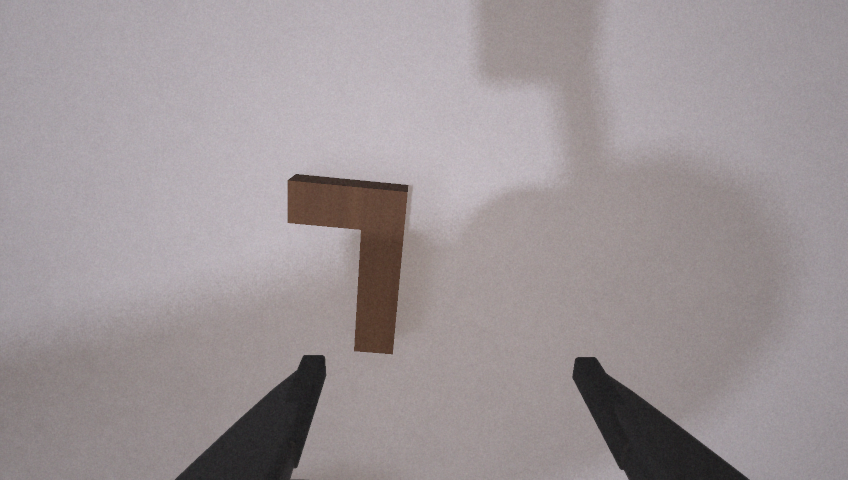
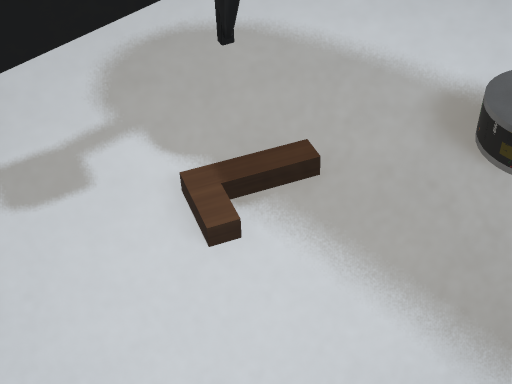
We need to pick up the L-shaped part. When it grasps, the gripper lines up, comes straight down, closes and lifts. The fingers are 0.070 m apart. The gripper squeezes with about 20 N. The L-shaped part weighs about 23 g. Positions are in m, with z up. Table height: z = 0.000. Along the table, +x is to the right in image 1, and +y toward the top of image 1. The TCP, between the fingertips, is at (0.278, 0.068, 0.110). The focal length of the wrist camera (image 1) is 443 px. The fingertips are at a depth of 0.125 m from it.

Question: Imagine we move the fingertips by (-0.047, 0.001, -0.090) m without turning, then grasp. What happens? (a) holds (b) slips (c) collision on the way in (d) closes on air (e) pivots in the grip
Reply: d

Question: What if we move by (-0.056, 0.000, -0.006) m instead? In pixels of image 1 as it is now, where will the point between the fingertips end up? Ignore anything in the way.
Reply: (257, 356)

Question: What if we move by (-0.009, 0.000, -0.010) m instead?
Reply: (417, 346)

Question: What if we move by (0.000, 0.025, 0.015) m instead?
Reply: (456, 312)
